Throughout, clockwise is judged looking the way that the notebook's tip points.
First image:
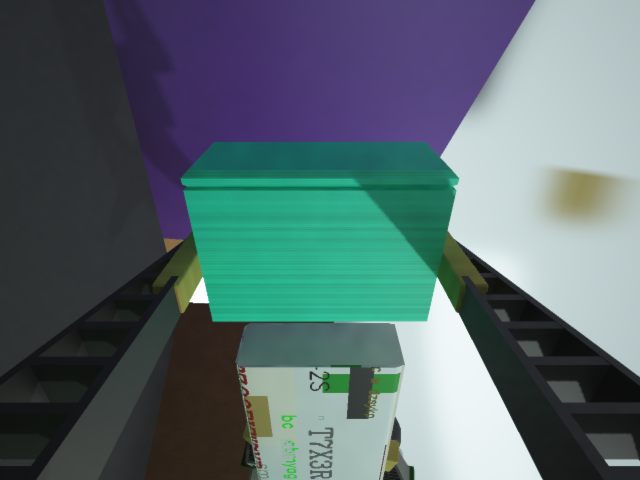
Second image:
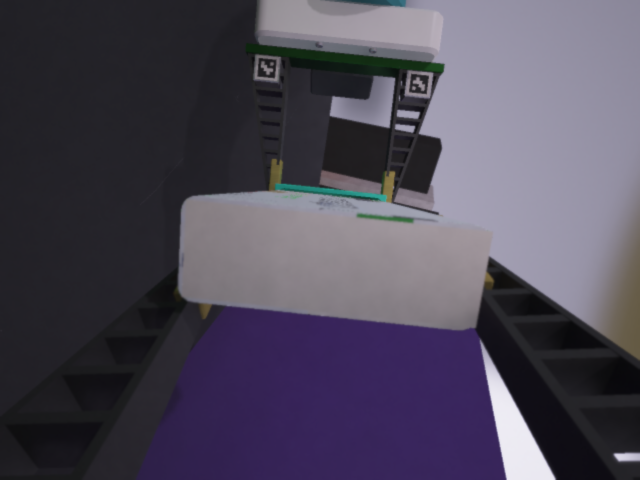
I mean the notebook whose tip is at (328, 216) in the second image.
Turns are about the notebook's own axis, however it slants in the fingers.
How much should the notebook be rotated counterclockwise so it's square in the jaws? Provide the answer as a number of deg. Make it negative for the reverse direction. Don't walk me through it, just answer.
8.6
